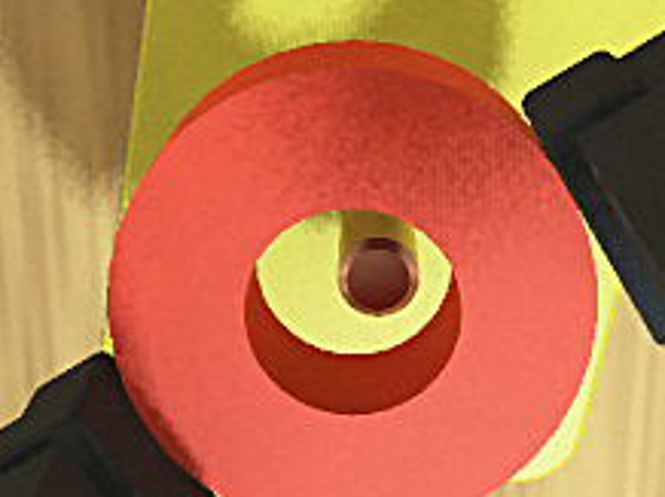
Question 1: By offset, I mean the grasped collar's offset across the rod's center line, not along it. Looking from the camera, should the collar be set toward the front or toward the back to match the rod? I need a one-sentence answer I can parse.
It should be set toward the back.
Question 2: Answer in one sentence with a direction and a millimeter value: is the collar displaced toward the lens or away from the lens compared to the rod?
It is displaced 3 mm toward the lens.
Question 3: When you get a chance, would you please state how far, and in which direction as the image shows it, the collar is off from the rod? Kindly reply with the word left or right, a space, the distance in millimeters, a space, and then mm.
left 2 mm
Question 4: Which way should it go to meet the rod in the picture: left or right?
Right
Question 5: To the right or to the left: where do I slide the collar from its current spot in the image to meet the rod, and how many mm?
To the right, 2 mm
